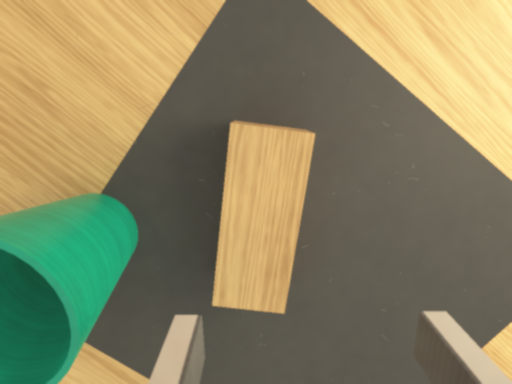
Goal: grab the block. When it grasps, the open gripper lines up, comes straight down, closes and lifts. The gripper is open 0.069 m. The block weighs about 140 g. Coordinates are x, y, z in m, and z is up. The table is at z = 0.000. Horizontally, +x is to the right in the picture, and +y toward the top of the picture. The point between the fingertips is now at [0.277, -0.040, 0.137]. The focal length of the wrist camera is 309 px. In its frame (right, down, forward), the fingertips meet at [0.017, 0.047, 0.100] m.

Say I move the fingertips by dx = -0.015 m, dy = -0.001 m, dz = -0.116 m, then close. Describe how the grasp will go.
It's held firmly, and lifts cleanly.
